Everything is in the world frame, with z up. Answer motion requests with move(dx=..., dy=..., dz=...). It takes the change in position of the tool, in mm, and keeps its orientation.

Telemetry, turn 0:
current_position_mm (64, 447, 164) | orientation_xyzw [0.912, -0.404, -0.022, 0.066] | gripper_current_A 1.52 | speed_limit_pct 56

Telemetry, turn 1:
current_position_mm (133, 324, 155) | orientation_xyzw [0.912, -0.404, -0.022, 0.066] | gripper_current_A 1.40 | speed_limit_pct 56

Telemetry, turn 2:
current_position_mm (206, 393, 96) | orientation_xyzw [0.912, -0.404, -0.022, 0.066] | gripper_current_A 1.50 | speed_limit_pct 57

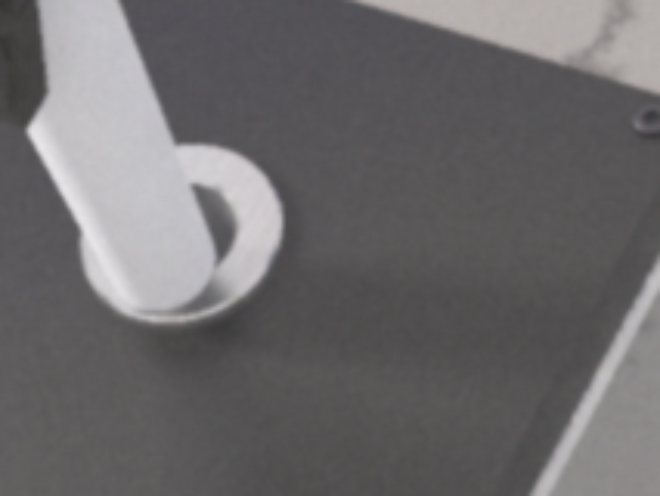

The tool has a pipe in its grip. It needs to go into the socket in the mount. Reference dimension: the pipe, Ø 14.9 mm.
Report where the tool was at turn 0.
(64, 447, 164)
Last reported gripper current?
1.50 A
